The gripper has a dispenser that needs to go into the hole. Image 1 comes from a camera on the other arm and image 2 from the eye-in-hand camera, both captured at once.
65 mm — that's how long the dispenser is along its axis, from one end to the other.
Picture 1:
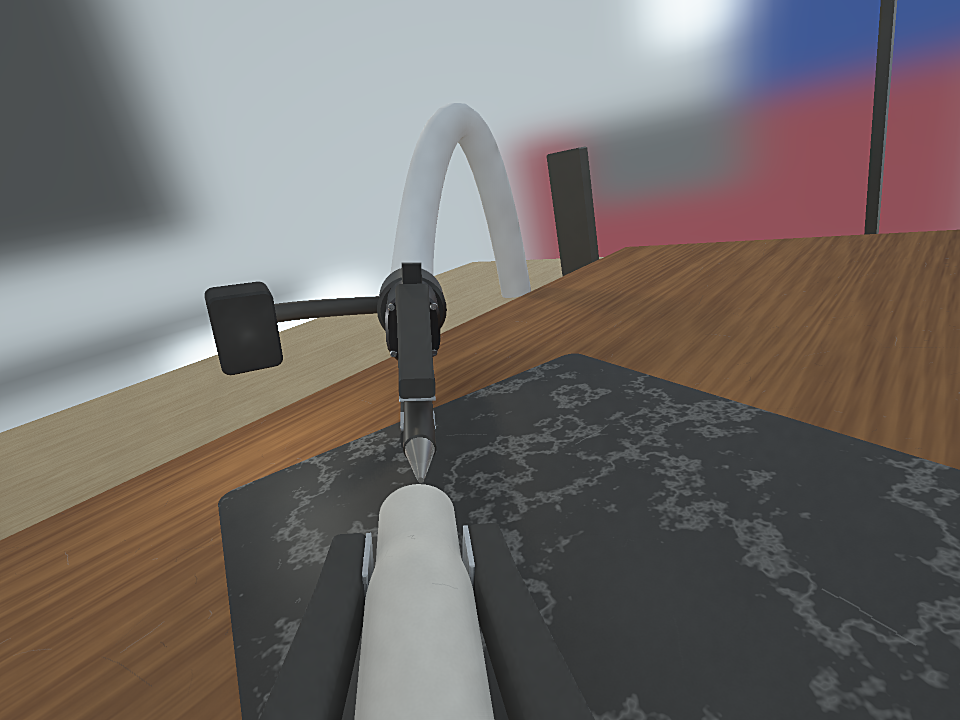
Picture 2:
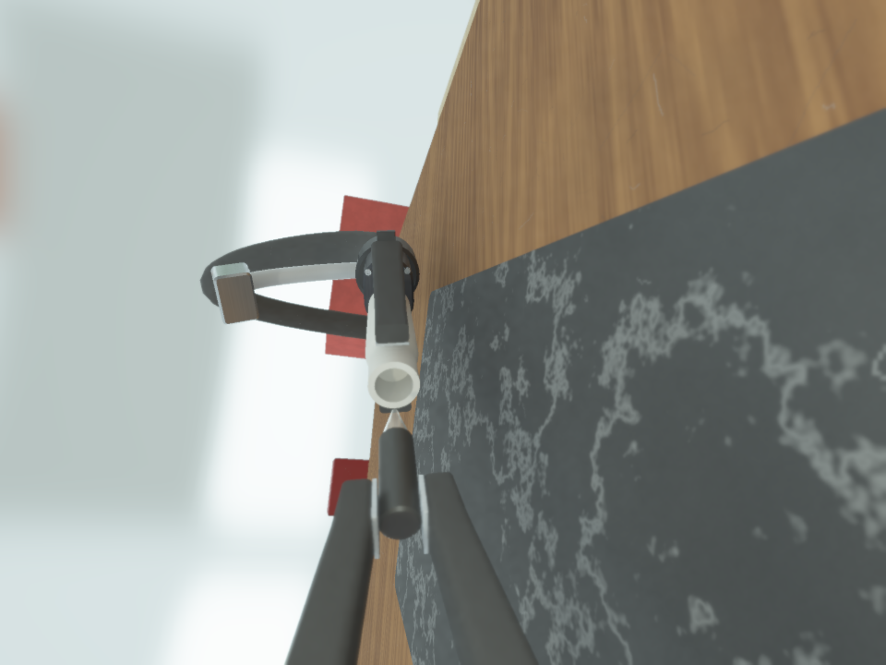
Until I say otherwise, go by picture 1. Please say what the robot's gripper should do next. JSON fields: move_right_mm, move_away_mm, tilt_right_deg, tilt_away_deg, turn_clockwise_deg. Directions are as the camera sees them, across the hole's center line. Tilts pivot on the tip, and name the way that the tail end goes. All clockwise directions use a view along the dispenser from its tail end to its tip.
{"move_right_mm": -1.8, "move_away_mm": 0.3, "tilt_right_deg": -1, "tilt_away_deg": 0, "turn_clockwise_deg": 0}
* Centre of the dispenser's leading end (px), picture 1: (420, 480)
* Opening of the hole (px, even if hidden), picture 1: (417, 515)
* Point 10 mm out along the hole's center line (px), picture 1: (416, 497)
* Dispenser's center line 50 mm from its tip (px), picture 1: (418, 417)
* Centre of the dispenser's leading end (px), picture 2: (394, 411)
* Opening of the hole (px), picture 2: (393, 385)
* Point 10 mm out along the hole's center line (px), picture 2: (394, 396)
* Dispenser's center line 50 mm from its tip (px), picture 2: (398, 491)
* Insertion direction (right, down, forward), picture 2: [-0.13, -0.37, 0.92]
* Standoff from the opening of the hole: 19.8 mm
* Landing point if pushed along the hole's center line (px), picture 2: (393, 389)
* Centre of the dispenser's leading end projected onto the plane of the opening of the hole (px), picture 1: (422, 514)
